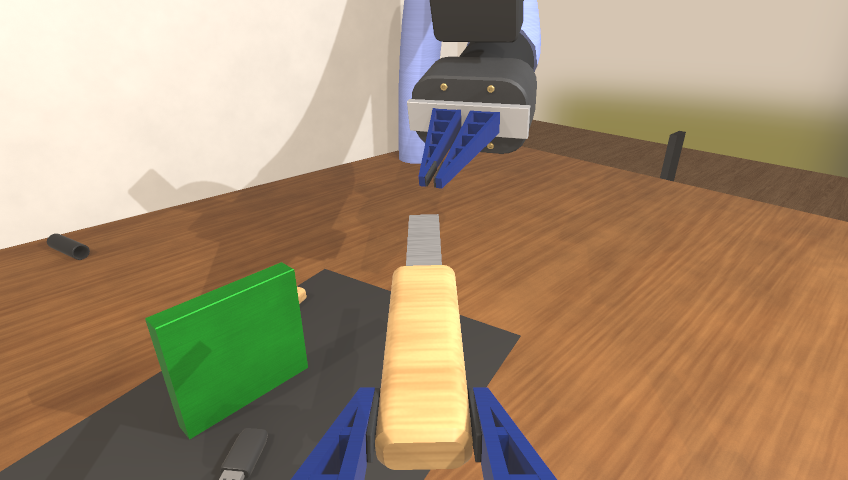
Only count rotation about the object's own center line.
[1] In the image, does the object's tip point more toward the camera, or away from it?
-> Away
